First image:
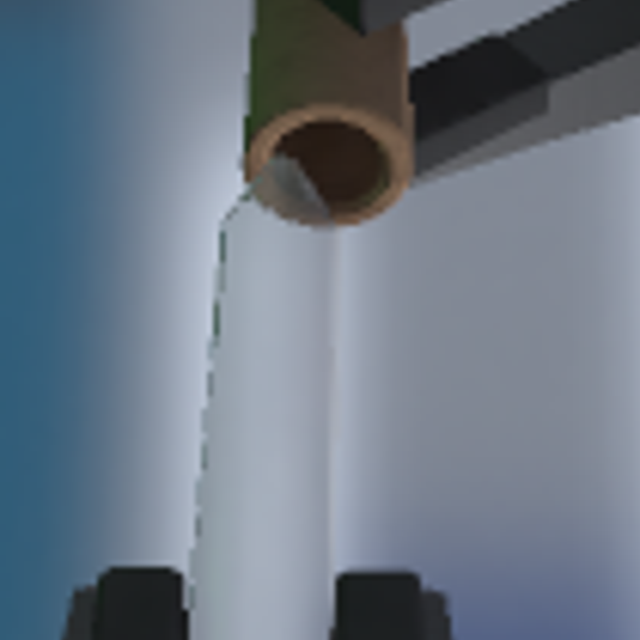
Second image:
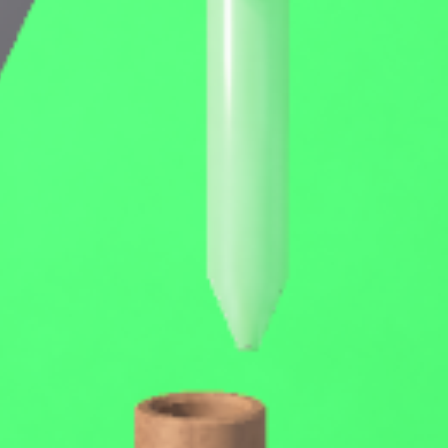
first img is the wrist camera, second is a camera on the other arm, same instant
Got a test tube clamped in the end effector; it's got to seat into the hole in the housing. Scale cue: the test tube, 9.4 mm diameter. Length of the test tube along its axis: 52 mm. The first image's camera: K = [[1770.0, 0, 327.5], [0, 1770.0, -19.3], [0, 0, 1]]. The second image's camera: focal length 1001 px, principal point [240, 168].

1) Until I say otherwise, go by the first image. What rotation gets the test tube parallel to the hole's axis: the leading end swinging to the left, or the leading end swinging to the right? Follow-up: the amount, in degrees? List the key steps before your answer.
Leading end at [282, 165]
30 mm back along its center line: [269, 452]
If it were straight, that would be at [269, 452]
The difference has a component of 0.0 px to the left
At about 14.38 px/mm, that's 0.0 / 14.38 = 0.0 mm
Its back end leans asin(0.0 / 30) = 0° that way
So: 0 degrees
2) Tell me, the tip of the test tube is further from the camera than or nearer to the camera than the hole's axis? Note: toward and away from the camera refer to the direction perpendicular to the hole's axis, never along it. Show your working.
The first image: leading end at [282, 165], hole at [326, 169]
The second image: leading end at [248, 348], hole at [200, 404]
Let g be the gap along the axis, d the offset away from the first image's camera, and s the offset to the right in the first image
s ≈ -3.8 mm
In the first image it looks -0.2 mm out along the axis: 0.66 g + 0.75 d + 0.01 s = -0.2
In the second image it looks 6.3 mm out along the axis: 0.97 g + 0.01 d - 0.23 s = 6.3
Solving: g = 5.6 mm, d = -5.2 mm
So: nearer
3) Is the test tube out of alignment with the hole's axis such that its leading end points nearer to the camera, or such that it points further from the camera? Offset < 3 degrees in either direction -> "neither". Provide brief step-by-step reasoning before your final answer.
Leading end at [282, 165]
30 mm back along its center line: [269, 452]
If it were straight, that would be at [269, 452]
The difference has a component of 0.0 px nearer to the camera
At about 9.45 px/mm, that's 0.0 / 9.45 = 0.0 mm
Its back end leans asin(0.0 / 30) = 0° that way
So: neither
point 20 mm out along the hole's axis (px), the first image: [324, 339]
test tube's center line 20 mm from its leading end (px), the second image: [248, 177]
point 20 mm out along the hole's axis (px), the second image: [200, 227]
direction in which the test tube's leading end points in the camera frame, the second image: [0.00, 1.00, 0.00]
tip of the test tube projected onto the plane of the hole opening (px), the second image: [248, 397]
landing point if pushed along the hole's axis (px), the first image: [284, 121]
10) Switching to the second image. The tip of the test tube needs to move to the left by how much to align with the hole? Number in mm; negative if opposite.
5.5
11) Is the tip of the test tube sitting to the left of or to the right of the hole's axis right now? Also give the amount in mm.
5.5 mm right
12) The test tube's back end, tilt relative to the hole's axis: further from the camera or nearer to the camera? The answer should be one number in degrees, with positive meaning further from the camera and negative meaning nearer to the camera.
0
